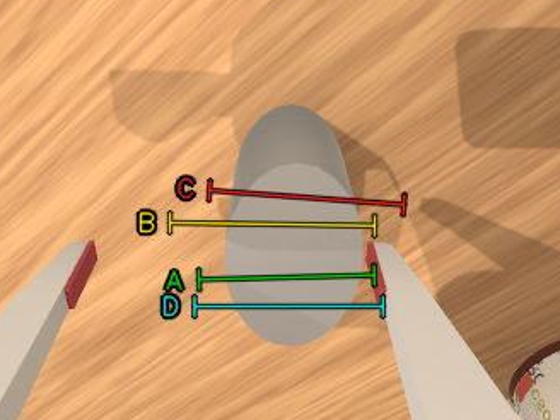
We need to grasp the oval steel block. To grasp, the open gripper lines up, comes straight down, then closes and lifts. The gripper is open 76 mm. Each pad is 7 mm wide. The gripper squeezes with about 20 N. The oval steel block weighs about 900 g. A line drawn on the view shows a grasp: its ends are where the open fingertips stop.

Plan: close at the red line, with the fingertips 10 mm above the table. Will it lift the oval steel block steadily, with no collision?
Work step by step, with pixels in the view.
Open fingertips: (209, 190) and (403, 204)
Way in: clear.
The fingers overlap it by 31 mm from their tips.
Width at the pads: 45 mm
Once gripped, the pads press on it about 5° from head-on.
Weight: about 900 g
Center of mass: (291, 223), 5 mm horizontally from the middle of where it's gripped
The pads can hold that.
Answer: Yes.
